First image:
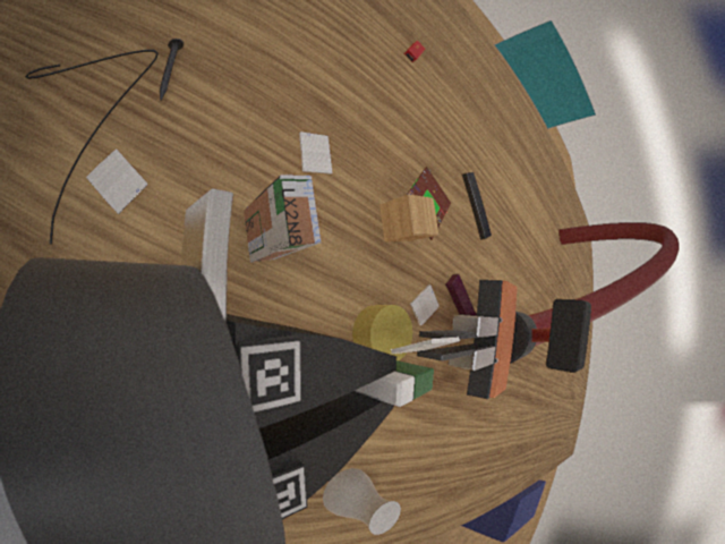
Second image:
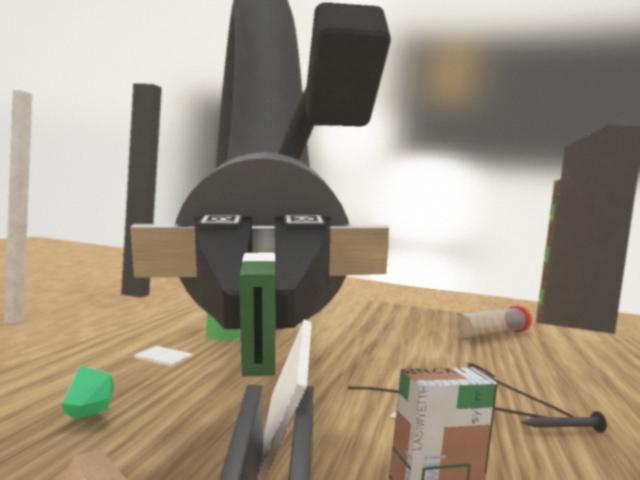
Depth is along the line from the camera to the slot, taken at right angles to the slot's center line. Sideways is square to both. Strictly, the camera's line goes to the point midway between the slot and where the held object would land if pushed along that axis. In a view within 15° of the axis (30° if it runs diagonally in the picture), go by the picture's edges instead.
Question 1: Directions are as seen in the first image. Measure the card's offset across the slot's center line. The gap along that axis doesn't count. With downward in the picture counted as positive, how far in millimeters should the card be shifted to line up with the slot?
+10.3 mm

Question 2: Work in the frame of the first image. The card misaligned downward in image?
No

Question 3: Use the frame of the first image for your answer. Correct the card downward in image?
Yes

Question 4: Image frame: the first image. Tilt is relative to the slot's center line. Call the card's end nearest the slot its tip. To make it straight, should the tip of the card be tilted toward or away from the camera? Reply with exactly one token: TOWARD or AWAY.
AWAY

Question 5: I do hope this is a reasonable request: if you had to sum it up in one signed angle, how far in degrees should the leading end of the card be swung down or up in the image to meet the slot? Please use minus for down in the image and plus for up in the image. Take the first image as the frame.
-5°

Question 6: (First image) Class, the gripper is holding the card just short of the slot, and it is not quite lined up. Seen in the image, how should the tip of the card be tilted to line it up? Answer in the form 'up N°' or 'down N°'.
down 5°
